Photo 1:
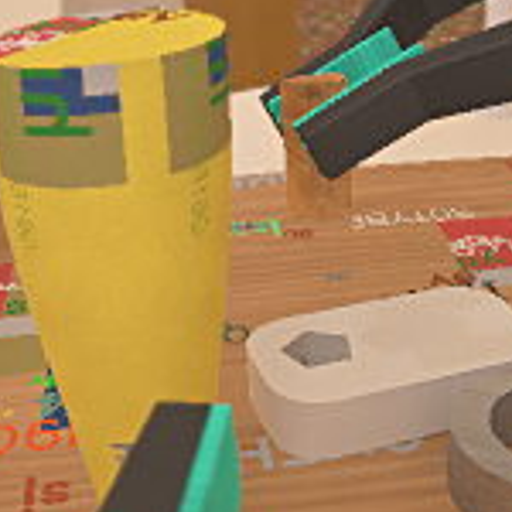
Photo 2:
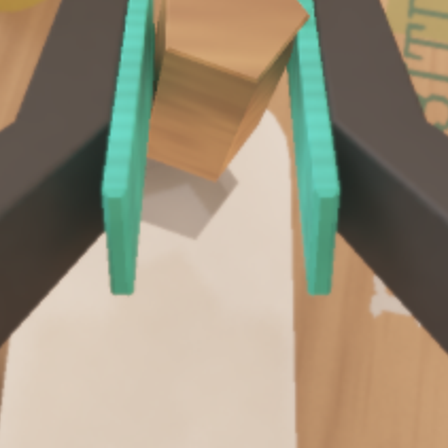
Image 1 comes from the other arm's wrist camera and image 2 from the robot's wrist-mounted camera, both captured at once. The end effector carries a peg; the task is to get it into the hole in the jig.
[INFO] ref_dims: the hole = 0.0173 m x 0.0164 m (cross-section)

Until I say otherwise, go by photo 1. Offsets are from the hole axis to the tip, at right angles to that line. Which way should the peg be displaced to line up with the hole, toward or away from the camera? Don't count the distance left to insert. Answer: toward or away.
toward
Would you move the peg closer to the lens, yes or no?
Yes
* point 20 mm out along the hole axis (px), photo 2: (173, 133)
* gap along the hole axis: 32.6 mm
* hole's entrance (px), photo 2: (178, 181)
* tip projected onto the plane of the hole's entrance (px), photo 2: (200, 203)
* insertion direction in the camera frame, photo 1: [-0.02, 0.86, 0.50]
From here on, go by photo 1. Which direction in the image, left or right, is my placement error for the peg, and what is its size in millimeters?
Right, 2.0 mm
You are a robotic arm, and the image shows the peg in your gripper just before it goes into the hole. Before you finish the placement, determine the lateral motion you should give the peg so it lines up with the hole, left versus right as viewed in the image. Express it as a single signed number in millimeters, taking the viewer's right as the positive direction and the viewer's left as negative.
-2.0 mm
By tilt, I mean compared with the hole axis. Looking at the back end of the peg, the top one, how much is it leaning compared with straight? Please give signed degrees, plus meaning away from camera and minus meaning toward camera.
+7.5°
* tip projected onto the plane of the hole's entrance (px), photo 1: (326, 339)
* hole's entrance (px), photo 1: (318, 348)
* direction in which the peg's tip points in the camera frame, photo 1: [0.03, 0.92, 0.39]
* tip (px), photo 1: (323, 211)
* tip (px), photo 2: (195, 122)
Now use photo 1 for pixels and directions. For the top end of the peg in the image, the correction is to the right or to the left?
right
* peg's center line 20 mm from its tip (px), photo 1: (318, 123)
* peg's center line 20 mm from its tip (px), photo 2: (217, 53)
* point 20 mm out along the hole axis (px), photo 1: (315, 271)
